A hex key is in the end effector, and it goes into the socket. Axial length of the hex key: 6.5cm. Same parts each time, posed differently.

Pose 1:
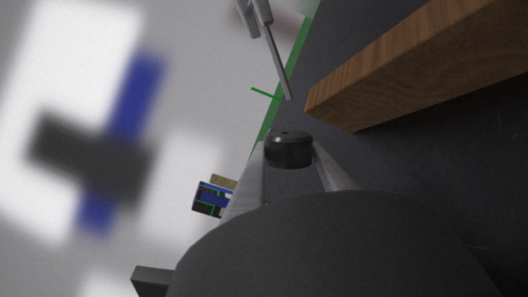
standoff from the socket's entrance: 18.5 mm

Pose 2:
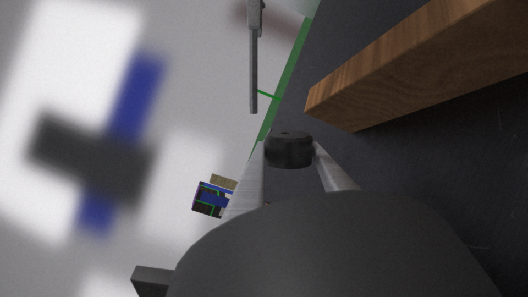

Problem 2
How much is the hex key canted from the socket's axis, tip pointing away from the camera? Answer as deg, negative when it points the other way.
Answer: 0
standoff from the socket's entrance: 12.1 mm

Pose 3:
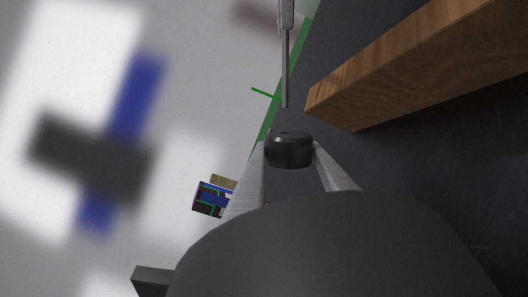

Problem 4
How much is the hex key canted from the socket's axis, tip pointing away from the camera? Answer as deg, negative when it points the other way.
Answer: 0
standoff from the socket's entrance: 14.2 mm

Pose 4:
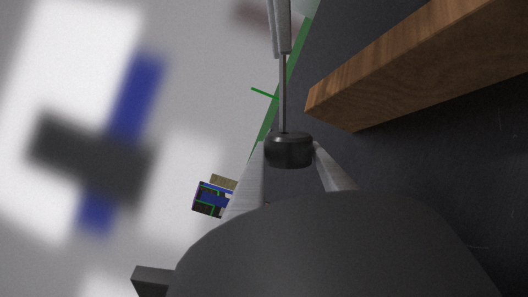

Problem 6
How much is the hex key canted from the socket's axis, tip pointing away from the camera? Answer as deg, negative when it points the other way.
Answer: 3
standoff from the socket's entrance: 0.2 mm

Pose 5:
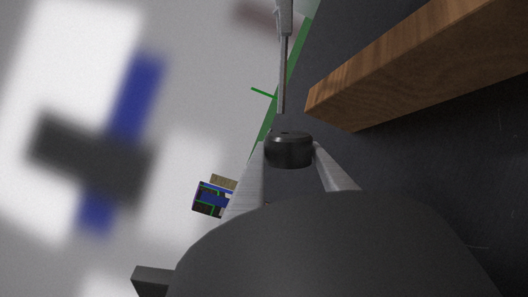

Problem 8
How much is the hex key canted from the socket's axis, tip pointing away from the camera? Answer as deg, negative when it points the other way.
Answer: -1
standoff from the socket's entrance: 10.8 mm

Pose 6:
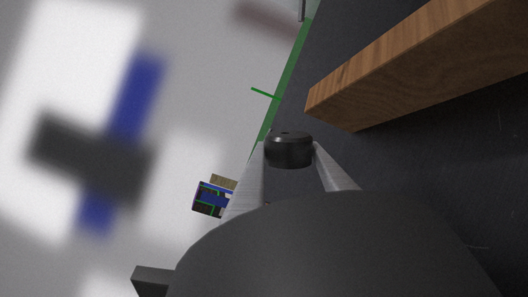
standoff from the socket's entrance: 62.6 mm

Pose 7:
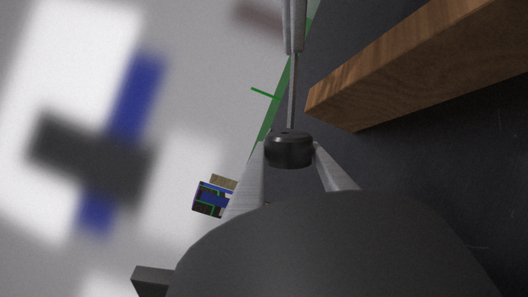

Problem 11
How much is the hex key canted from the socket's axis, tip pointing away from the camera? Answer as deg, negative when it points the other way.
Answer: -9
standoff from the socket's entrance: 2.8 mm
